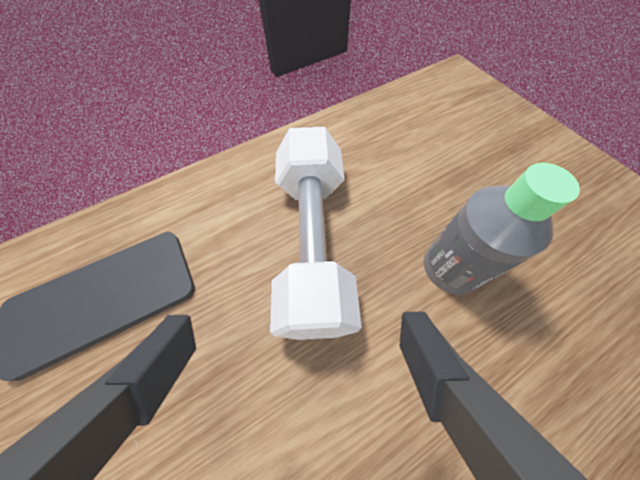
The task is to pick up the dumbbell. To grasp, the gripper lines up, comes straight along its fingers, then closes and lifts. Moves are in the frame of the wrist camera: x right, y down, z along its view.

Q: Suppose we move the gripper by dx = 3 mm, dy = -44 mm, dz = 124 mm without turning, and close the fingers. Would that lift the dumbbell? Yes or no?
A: No

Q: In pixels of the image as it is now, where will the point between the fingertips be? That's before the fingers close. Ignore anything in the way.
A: (312, 230)
